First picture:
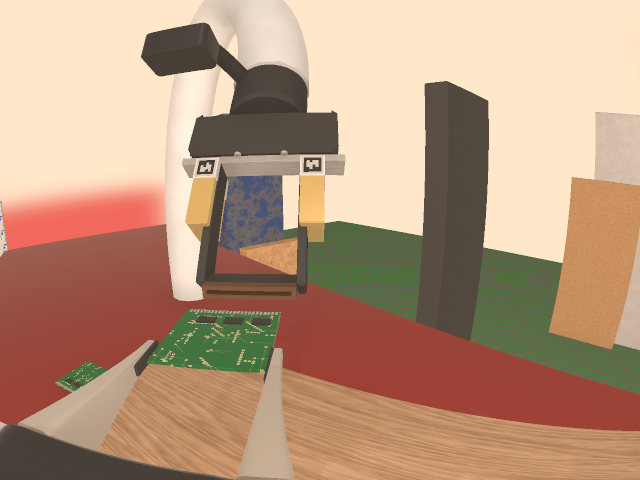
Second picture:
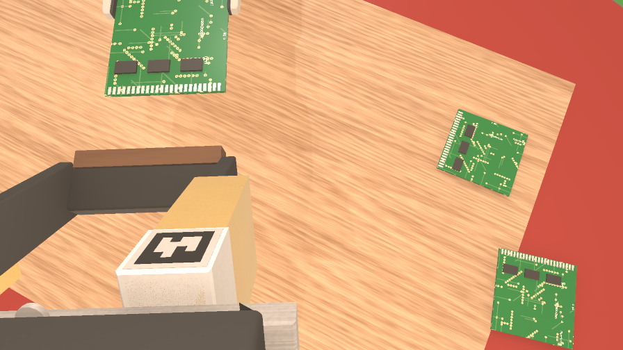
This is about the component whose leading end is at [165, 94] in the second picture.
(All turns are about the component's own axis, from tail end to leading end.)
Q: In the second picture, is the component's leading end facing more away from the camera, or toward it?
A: Toward
